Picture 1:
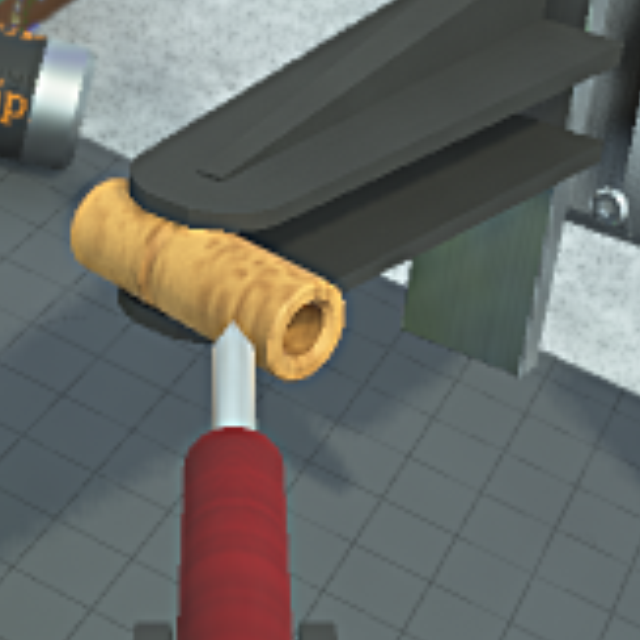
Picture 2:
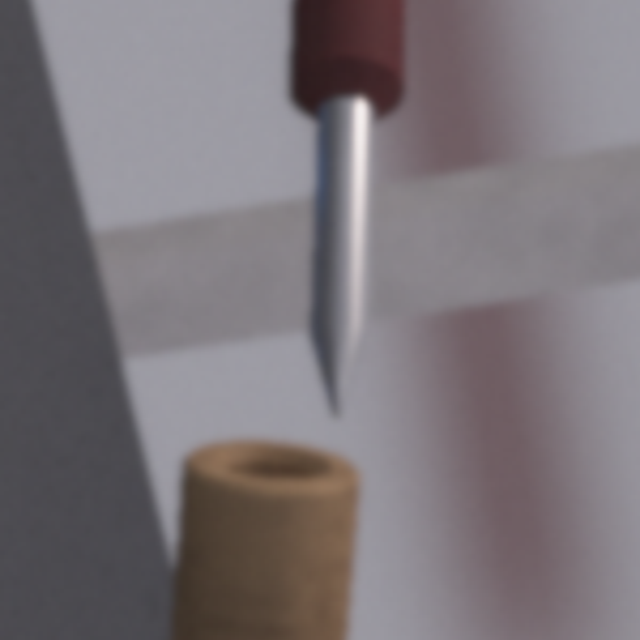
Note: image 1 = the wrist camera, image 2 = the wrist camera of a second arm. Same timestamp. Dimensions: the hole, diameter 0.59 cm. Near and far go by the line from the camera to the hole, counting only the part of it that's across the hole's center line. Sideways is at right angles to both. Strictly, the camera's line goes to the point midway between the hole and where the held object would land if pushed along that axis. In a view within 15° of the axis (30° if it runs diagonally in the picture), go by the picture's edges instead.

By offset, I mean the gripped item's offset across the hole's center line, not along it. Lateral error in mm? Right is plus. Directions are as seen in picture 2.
4 mm
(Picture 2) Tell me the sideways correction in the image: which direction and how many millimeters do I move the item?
Left, 4 mm
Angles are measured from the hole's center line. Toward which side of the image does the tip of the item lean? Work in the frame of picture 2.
Right
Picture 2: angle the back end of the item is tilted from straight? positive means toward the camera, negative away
-43°
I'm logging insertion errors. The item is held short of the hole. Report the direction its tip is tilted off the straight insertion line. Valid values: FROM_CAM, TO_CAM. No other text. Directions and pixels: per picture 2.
TO_CAM
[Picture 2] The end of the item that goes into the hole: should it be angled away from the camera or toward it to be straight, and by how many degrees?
Away from the camera, 43°
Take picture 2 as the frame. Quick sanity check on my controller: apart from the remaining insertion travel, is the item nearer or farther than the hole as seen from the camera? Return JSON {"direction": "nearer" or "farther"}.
{"direction": "farther"}
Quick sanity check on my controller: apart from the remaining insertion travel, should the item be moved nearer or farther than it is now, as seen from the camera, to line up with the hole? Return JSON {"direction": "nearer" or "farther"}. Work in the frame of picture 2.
{"direction": "nearer"}
